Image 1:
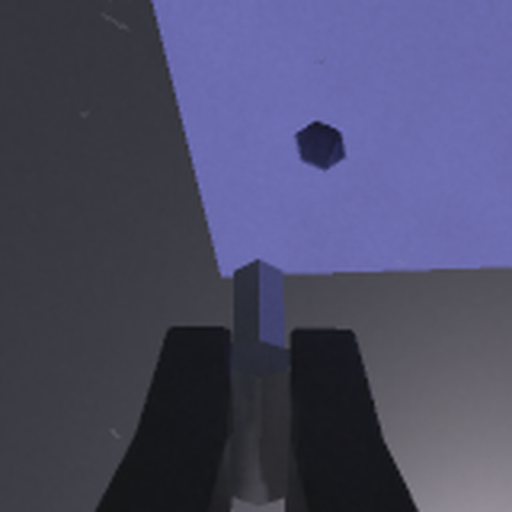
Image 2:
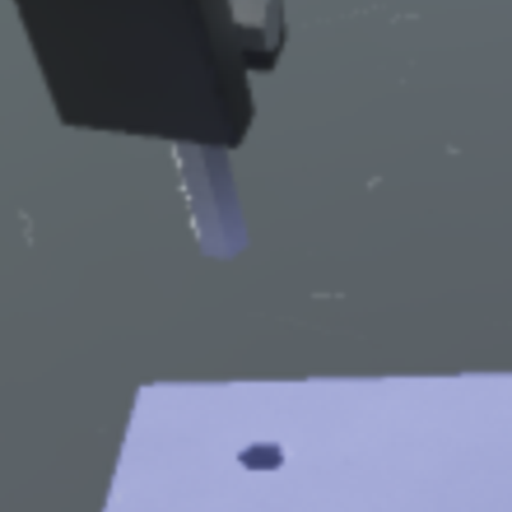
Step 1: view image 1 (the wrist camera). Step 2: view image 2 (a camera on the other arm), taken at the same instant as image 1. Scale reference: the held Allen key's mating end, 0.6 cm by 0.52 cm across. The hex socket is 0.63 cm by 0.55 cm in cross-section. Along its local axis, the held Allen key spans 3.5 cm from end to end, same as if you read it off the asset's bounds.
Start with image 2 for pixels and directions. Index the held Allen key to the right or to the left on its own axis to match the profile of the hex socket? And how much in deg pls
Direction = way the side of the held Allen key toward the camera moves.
12° right
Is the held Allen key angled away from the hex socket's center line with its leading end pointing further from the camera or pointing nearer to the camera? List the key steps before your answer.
If it were straight, the held Allen key would be seen about 62° from end-on
It's seen about 46° from end-on
Its tail end leans 62 - 46 = 16° nearer to the camera, so its leading end points further from the camera
Answer: Further
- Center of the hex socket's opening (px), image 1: [320, 145]
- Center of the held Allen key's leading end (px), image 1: [258, 281]
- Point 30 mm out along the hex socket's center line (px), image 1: [254, 290]
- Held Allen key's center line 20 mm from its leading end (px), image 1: [258, 388]
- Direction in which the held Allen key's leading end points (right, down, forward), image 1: [0.01, -0.67, 0.74]
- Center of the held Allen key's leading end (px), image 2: [223, 242]
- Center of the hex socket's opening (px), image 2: [264, 455]
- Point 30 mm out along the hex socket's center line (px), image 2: [220, 230]
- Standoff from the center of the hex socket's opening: 28.4 mm
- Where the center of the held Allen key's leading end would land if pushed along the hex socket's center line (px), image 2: [264, 455]
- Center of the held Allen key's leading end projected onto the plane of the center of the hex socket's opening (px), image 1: [320, 145]
